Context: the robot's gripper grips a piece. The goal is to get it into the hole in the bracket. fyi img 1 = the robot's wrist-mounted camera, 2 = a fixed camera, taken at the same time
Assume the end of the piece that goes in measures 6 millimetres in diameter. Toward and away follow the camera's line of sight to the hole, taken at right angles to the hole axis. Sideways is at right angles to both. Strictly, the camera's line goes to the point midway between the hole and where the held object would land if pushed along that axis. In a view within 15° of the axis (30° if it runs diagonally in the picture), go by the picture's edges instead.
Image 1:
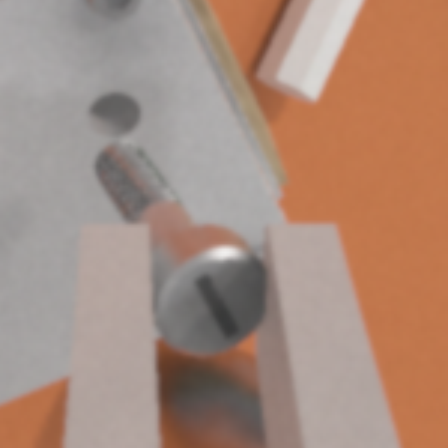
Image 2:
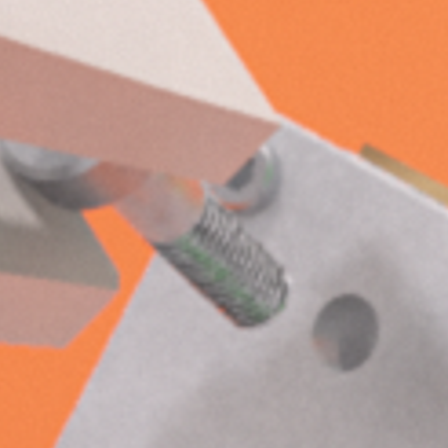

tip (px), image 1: (119, 163)
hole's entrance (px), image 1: (114, 115)
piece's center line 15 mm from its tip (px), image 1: (165, 230)
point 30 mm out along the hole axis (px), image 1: (148, 284)
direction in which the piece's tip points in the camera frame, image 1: [-0.31, -0.36, 0.88]
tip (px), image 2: (257, 296)
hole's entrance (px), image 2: (345, 333)
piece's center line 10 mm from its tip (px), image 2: (196, 234)
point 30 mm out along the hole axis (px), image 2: (122, 235)
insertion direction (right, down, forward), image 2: [0.44, 0.12, 0.89]
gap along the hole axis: 10.8 mm
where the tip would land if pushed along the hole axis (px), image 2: (333, 329)
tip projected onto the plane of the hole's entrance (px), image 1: (108, 108)
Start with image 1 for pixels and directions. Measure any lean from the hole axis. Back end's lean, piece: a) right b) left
a
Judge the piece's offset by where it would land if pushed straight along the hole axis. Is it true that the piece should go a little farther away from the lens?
Yes
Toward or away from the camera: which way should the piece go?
Away from the camera
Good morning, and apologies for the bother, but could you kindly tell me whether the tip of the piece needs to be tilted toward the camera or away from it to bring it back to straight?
Toward
